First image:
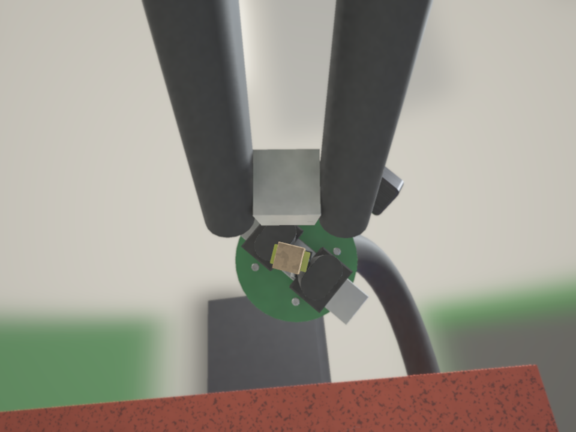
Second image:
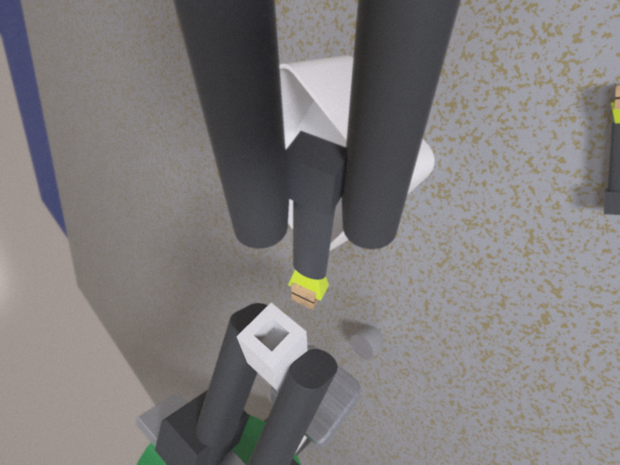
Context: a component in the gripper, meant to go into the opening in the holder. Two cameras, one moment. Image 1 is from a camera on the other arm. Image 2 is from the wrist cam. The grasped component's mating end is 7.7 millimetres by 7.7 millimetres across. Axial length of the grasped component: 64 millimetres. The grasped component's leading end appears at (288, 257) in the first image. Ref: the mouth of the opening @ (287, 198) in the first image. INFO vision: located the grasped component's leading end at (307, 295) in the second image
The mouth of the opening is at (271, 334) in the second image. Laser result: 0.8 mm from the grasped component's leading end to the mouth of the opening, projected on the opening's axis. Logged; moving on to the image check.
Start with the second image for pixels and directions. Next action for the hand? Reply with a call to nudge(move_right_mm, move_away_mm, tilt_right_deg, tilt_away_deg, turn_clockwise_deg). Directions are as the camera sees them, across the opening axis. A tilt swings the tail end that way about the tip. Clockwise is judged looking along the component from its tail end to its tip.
nudge(-12.8, -11.2, -2, 3, 14)
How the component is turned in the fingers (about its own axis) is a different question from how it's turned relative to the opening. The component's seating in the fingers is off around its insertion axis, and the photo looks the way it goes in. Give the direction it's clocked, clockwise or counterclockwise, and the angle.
clockwise, 26.0°
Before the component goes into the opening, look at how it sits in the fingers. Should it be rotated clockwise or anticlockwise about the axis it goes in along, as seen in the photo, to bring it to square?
It should be rotated anticlockwise.
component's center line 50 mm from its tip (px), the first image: (297, 257)
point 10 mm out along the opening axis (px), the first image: (288, 203)
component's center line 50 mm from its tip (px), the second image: (314, 198)
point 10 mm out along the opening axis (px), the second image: (268, 320)
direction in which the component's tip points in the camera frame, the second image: [-0.03, 0.56, 0.83]
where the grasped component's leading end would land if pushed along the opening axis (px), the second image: (307, 296)
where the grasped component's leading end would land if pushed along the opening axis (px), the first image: (288, 257)
